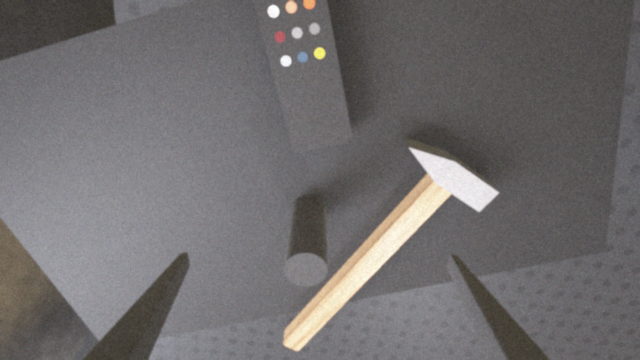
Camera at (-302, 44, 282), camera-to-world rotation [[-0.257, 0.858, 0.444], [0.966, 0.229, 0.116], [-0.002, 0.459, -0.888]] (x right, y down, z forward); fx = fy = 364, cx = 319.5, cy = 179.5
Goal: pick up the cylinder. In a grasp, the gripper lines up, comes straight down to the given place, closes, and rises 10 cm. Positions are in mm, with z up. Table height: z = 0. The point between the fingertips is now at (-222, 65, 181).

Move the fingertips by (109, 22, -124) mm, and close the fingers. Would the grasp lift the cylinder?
No.

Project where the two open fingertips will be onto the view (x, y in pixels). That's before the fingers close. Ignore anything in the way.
(253, 267) and (368, 268)

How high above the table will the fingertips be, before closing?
57 mm

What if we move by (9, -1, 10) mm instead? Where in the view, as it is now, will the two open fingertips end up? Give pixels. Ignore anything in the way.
(175, 297) and (444, 299)

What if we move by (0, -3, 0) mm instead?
(179, 256) and (440, 258)

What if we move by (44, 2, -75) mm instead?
(226, 234) and (381, 235)

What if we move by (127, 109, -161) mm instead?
(349, 274) and (446, 274)

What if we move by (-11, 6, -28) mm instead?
(228, 195) and (451, 196)

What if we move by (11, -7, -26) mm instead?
(189, 234) and (403, 236)
